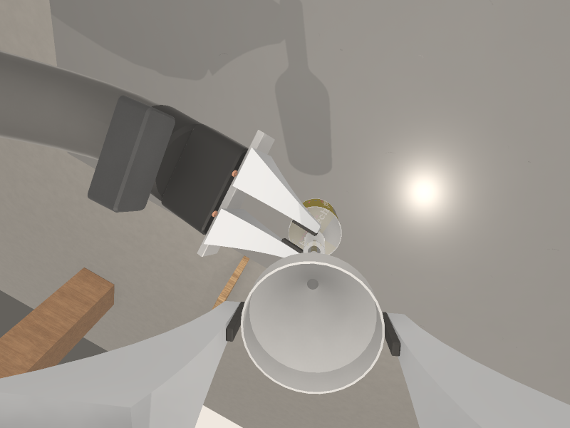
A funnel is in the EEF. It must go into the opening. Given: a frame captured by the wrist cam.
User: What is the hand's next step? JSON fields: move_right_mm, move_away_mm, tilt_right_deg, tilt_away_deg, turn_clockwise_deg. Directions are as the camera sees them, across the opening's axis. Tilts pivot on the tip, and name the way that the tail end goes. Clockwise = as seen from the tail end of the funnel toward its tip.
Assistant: {"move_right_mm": 0.0, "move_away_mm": 0.0, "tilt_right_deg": 0, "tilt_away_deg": 0, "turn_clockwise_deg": 0}
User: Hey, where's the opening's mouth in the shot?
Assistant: (314, 252)
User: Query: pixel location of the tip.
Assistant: (313, 255)
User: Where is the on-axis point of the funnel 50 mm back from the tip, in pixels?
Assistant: (312, 287)
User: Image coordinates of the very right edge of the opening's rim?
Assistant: (320, 252)
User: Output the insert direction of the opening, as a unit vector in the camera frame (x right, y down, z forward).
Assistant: [0.11, -0.17, 0.98]
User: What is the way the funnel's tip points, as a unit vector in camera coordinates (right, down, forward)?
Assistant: [0.11, -0.17, 0.98]
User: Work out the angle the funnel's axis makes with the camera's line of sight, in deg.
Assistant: 18°
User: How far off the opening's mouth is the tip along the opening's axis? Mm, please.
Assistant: 7.1 mm
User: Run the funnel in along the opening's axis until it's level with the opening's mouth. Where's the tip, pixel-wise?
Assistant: (314, 252)
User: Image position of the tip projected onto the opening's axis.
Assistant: (313, 255)
